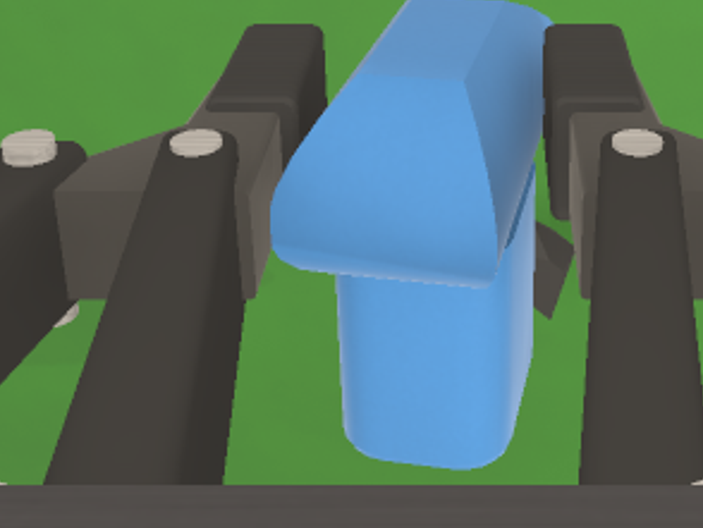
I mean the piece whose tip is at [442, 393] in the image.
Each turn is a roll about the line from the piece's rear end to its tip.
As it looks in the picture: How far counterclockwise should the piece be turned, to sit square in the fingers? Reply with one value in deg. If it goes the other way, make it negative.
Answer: +10
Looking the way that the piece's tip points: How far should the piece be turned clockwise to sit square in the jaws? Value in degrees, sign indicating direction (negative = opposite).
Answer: -10
